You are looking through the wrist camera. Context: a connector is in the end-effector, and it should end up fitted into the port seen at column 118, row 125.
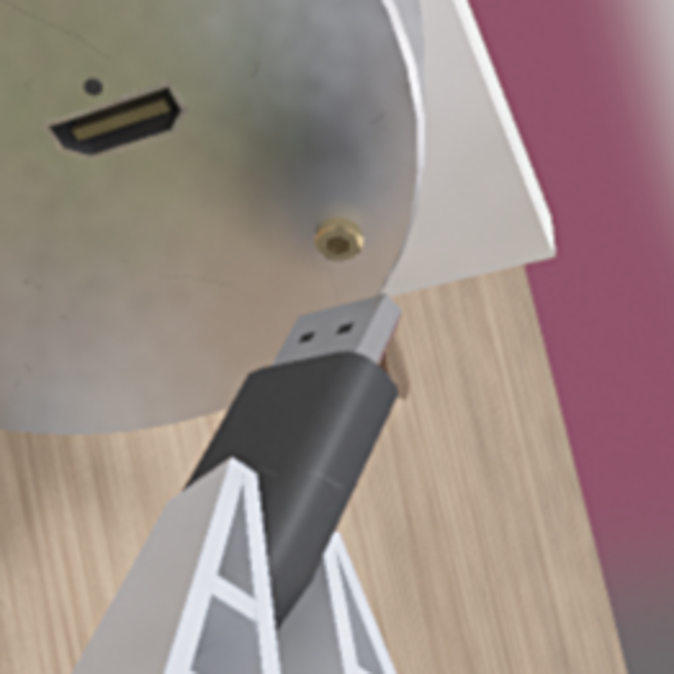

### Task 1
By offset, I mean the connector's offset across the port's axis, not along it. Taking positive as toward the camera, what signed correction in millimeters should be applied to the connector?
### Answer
+13.7 mm
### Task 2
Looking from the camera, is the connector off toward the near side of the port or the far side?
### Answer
Far side
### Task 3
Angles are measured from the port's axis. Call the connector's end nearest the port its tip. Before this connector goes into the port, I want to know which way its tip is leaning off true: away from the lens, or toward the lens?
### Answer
Toward the lens
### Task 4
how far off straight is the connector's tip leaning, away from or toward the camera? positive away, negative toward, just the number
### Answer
-12°
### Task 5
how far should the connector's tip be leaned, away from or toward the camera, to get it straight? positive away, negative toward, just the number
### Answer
+12°
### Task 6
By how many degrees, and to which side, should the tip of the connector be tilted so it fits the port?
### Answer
18° to the left
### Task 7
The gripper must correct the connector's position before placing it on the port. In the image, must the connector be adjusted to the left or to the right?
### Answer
To the left
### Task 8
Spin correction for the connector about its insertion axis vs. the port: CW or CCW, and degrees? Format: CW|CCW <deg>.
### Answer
CW 19
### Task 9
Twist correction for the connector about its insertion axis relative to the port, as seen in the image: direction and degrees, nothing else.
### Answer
clockwise 19°
